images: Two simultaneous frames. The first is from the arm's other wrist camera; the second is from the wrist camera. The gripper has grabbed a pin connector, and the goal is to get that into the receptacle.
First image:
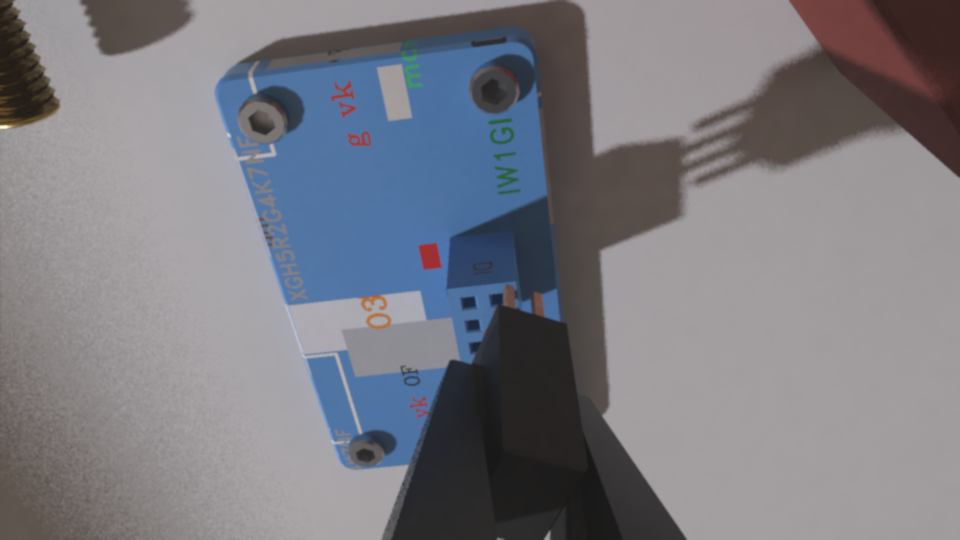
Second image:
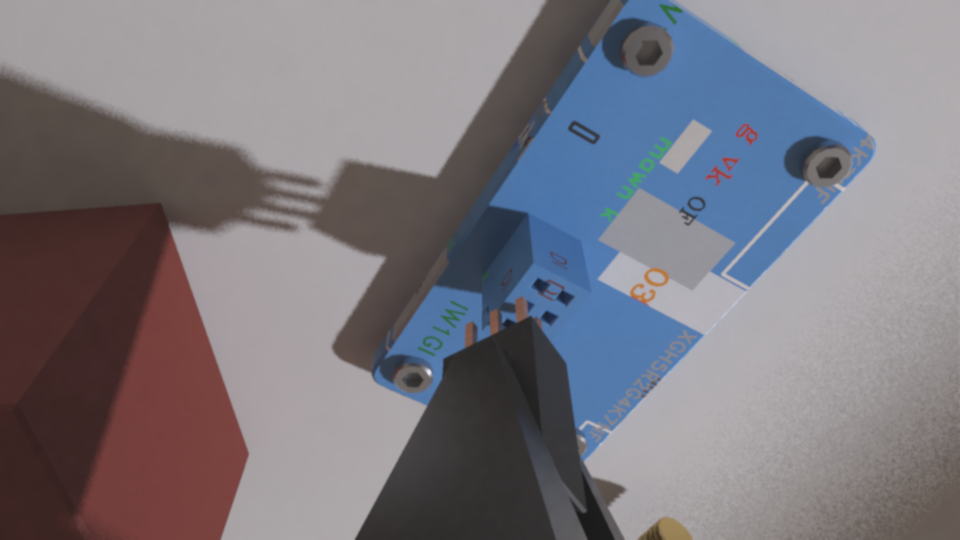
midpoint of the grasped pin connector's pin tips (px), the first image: (511, 314)
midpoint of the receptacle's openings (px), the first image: (487, 324)
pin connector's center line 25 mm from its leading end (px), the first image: (520, 474)
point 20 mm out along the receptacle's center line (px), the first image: (488, 442)
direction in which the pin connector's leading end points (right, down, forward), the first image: [0.00, -0.55, 0.83]
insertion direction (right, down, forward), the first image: [0.00, -0.55, 0.83]
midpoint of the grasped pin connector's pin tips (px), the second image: (503, 323)
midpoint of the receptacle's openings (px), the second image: (535, 312)
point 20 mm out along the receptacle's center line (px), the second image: (547, 429)
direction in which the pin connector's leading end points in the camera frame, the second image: [0.00, -0.55, 0.83]
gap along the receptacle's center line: 1.7 mm
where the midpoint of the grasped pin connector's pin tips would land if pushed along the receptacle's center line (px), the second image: (503, 314)
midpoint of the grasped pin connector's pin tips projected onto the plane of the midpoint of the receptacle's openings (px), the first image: (511, 306)
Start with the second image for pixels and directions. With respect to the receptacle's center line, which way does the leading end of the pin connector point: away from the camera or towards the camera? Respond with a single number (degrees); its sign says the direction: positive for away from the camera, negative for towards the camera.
0
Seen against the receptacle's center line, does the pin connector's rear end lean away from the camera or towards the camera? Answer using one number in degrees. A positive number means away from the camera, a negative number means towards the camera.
0
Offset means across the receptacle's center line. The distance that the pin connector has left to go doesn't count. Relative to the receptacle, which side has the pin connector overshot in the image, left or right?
Left
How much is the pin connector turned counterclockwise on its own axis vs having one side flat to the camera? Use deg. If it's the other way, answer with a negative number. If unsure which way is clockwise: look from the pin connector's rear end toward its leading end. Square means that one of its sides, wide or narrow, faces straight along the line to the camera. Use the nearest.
+29
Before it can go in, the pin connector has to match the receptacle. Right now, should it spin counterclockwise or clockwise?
counterclockwise
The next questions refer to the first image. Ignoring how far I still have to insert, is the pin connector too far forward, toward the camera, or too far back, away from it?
It's too far forward.
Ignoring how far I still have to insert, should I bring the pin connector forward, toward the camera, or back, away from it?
I should bring it back.
